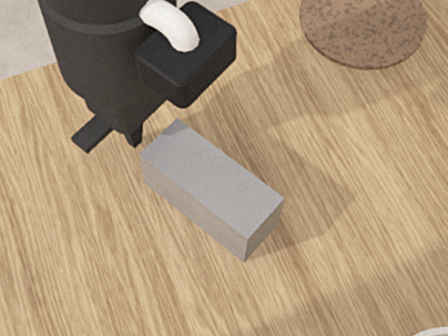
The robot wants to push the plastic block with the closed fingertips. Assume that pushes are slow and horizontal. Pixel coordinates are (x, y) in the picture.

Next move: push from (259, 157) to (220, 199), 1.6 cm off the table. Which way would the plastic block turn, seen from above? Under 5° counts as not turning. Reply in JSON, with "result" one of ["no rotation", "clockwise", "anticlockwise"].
{"result": "clockwise"}
